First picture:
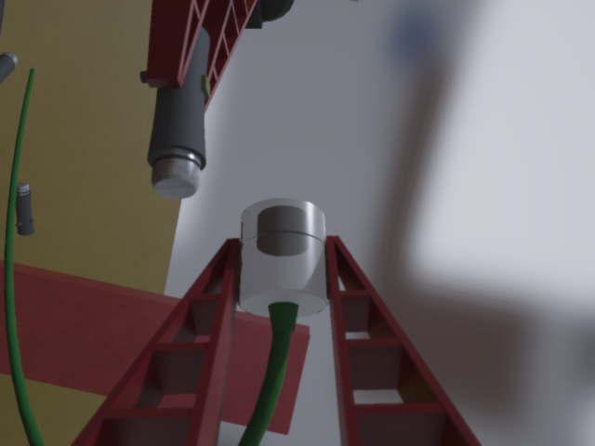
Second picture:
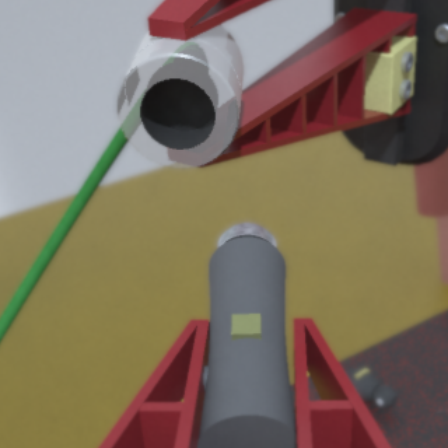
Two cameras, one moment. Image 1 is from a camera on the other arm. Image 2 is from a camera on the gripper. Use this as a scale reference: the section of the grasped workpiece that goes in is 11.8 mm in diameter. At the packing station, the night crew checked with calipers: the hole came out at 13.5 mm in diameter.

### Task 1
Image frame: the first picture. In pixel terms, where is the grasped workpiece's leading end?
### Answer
(175, 189)
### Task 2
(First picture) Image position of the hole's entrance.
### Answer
(283, 218)
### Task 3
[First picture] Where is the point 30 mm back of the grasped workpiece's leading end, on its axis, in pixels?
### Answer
(181, 93)
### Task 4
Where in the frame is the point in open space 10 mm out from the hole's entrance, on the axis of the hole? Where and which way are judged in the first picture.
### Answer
(282, 185)
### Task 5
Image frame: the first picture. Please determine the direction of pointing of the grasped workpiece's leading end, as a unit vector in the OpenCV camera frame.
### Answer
[0.06, 0.90, -0.43]
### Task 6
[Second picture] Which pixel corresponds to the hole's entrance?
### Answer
(177, 115)
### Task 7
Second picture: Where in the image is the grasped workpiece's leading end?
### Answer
(247, 244)
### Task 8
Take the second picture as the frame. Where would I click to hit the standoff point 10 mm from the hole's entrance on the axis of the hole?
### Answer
(170, 139)
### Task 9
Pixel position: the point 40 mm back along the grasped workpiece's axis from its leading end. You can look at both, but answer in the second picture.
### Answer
(248, 395)
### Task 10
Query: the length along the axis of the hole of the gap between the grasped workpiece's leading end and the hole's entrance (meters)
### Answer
0.003 m
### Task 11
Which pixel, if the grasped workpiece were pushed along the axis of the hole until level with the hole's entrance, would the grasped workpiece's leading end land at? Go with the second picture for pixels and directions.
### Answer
(247, 235)
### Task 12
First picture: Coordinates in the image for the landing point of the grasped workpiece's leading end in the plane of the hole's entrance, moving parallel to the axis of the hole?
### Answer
(174, 200)
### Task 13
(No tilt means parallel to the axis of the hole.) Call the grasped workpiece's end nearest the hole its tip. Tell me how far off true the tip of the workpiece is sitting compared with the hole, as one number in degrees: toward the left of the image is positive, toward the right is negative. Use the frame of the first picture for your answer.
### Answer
-3°
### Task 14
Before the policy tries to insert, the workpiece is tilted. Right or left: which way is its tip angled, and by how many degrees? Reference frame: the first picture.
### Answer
Right, 3 degrees
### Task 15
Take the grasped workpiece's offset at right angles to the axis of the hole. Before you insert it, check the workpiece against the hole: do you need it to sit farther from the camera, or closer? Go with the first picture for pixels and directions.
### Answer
Farther
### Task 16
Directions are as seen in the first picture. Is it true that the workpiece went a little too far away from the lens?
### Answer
No
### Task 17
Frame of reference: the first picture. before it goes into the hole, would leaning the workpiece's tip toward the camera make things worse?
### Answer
no
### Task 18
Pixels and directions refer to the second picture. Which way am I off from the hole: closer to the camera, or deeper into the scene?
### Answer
Deeper into the scene.
